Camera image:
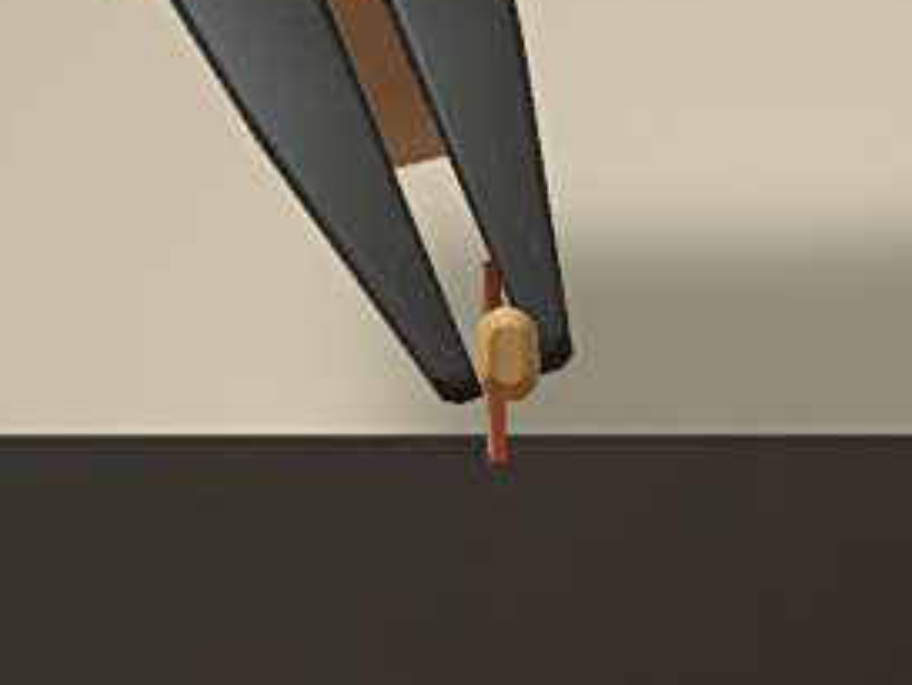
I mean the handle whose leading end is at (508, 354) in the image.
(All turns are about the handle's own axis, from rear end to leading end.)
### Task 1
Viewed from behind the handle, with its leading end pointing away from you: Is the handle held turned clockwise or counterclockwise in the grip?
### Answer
Counterclockwise
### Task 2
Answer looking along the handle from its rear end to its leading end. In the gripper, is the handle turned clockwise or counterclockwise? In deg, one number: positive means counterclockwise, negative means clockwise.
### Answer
19
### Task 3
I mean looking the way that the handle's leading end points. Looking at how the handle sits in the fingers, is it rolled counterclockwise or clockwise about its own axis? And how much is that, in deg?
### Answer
19° counterclockwise
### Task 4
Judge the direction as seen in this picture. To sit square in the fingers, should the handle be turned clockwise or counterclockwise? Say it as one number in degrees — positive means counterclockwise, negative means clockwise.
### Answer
19
